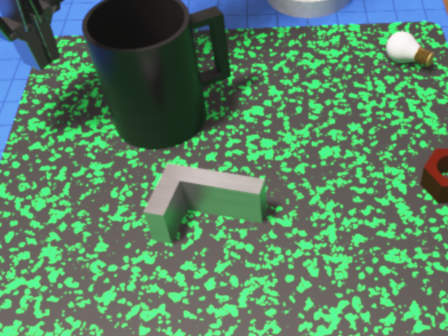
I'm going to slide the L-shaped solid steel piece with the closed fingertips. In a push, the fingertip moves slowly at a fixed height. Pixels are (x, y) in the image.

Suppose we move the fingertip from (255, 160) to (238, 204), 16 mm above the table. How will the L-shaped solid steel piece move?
It slides, and turns clockwise by about 30° (seen from above).
